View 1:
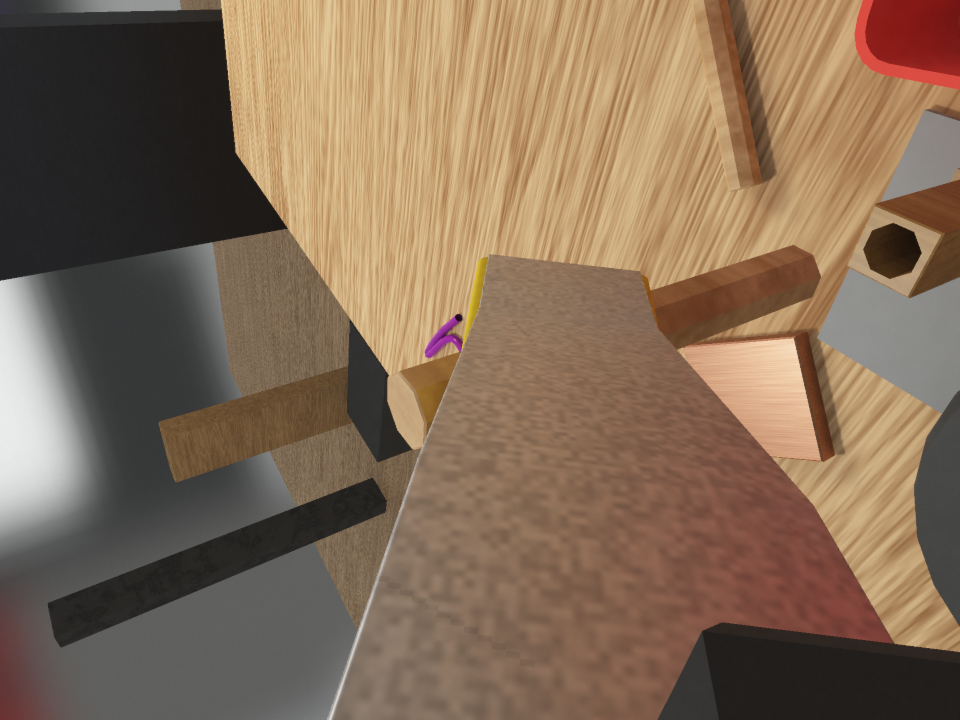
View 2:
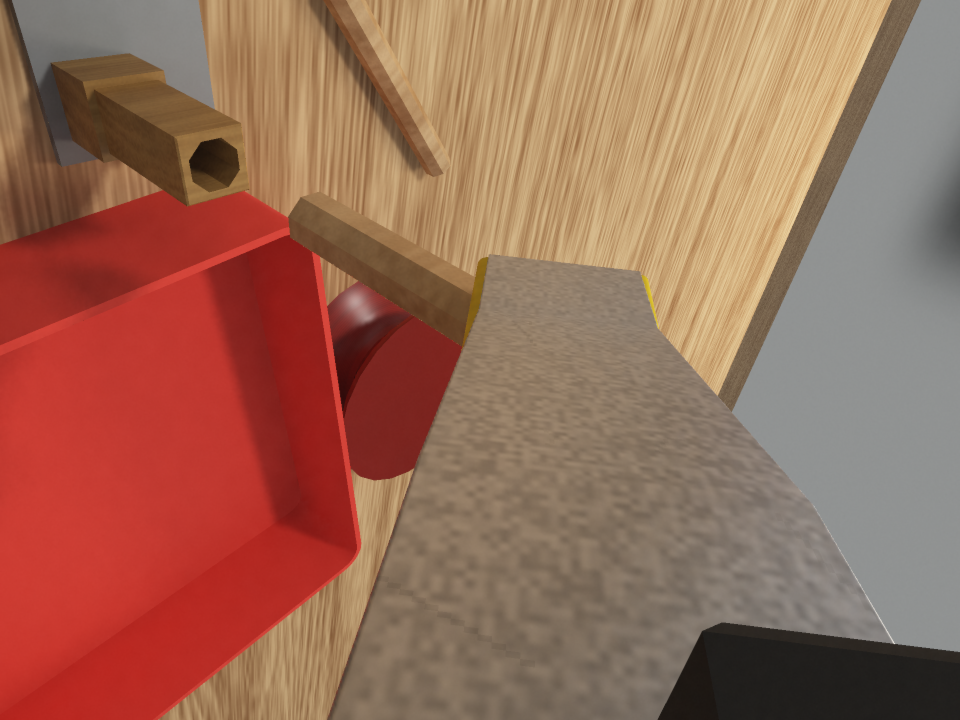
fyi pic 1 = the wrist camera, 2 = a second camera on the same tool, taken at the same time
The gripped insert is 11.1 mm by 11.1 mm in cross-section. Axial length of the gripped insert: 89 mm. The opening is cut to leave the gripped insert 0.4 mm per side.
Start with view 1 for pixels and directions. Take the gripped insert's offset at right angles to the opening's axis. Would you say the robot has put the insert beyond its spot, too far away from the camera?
Yes

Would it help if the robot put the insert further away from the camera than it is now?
No

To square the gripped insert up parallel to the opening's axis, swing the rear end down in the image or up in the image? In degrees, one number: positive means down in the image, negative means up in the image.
-1

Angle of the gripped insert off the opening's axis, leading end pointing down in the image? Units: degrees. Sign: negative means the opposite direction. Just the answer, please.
-1

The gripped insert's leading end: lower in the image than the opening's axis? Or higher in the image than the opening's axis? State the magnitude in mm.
higher, 2.2 mm

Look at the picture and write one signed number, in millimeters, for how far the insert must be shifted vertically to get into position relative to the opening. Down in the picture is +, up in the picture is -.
+2.2 mm
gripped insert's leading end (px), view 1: (794, 273)
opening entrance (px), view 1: (891, 251)
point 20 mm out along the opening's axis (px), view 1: (839, 269)
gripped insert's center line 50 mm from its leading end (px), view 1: (611, 338)
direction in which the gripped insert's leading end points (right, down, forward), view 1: [0.83, -0.28, 0.48]
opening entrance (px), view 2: (215, 165)
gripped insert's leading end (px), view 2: (311, 219)
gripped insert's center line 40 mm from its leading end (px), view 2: (447, 299)
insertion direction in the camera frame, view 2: [-0.73, -0.46, 0.50]
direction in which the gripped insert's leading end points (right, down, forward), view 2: [-0.73, -0.46, 0.51]
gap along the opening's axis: 33.3 mm
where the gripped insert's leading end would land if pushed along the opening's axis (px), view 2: (224, 167)
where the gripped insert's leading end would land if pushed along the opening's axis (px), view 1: (884, 243)
